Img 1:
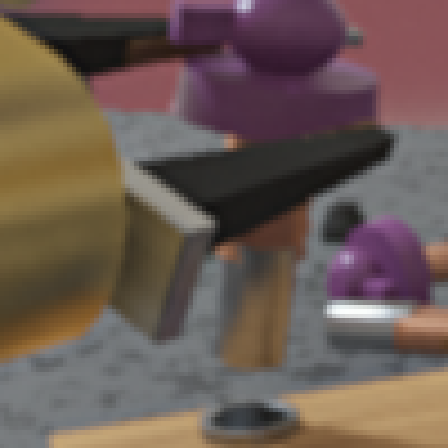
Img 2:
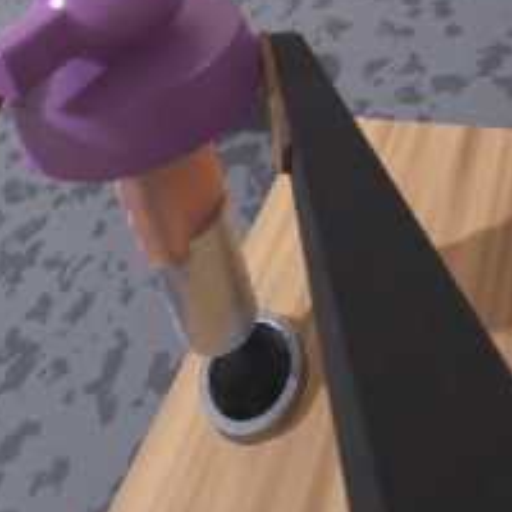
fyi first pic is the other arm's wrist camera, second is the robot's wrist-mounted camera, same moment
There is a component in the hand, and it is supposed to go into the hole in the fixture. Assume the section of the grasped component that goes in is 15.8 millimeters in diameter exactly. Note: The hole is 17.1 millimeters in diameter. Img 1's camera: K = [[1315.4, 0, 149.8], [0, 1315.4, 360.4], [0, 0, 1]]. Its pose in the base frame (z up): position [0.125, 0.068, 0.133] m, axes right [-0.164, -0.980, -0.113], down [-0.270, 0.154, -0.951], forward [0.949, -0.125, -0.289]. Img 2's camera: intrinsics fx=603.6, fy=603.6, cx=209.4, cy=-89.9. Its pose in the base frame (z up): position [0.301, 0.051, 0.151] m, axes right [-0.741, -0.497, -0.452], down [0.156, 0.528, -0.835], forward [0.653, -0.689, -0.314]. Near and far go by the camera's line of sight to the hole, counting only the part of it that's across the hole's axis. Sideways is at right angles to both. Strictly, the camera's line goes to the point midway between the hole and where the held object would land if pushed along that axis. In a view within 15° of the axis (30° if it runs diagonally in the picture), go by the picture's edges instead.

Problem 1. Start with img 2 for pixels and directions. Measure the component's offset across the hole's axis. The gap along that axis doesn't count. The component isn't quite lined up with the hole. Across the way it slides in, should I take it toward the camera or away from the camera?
toward

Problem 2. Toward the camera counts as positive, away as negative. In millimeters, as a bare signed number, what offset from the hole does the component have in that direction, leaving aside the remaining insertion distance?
-1.5
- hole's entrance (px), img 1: (248, 415)
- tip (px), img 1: (248, 356)
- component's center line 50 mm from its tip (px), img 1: (274, 123)
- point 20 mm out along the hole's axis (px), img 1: (240, 325)
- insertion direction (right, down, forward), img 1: [0.11, 0.95, 0.29]
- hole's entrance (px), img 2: (248, 366)
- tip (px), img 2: (218, 316)
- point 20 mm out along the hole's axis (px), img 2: (200, 300)
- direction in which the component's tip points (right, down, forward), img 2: [0.25, 0.92, 0.30]
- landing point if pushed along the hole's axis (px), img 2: (247, 357)
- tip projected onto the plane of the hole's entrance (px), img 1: (254, 413)
